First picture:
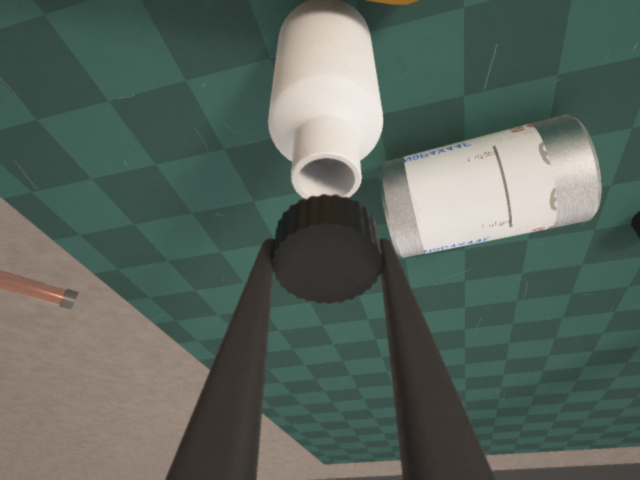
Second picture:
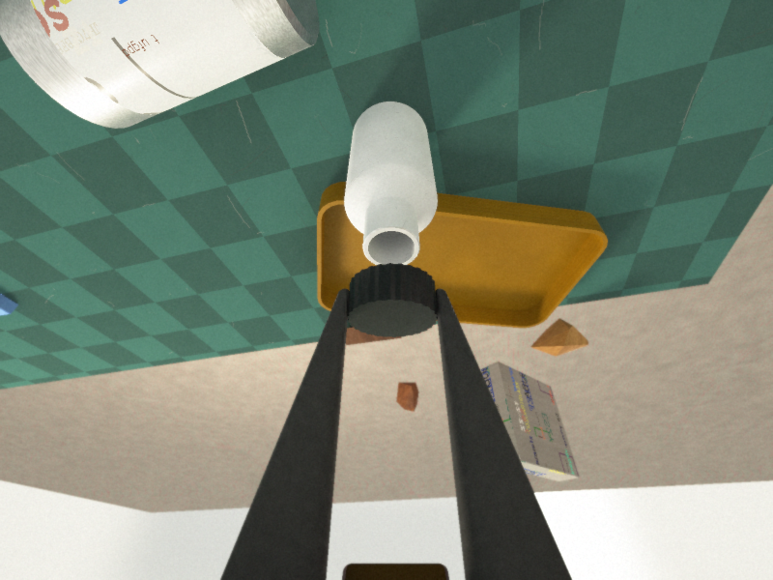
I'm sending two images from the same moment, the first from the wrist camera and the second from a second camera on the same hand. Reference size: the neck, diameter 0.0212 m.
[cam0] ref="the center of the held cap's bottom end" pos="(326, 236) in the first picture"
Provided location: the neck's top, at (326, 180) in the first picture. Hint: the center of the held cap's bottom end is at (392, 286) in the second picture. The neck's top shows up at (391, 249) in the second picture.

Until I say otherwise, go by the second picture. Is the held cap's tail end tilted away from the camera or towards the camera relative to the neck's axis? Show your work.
If it were straight, the held cap would be seen about 49° from end-on
It's seen about 60° from end-on
Its tail end leans 60 - 49 = 11° away from the camera, so its leading end points towards the camera
=> Away
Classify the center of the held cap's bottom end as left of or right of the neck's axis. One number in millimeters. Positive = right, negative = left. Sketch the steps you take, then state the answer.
Leading end at (392, 286), neck at (391, 249)
Gap along the axis ≈ 20.2 mm
Pushed straight on, it lands at (391, 245)
Its miss has a component of 0.3 px right
Scale that way ≈ 2.71 px/mm
Offset = 0.3 / 2.71 = 0.1 mm
=> 0.1
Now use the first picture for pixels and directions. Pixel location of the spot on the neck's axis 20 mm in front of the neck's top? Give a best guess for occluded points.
(326, 231)
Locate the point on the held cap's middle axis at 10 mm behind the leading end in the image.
(327, 261)
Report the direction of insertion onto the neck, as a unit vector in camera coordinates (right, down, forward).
[0.00, -0.78, 0.63]
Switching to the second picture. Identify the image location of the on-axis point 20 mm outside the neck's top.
(391, 290)
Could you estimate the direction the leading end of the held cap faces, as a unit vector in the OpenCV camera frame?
[0.01, -0.87, 0.49]
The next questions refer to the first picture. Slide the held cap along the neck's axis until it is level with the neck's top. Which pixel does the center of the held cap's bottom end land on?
(325, 185)
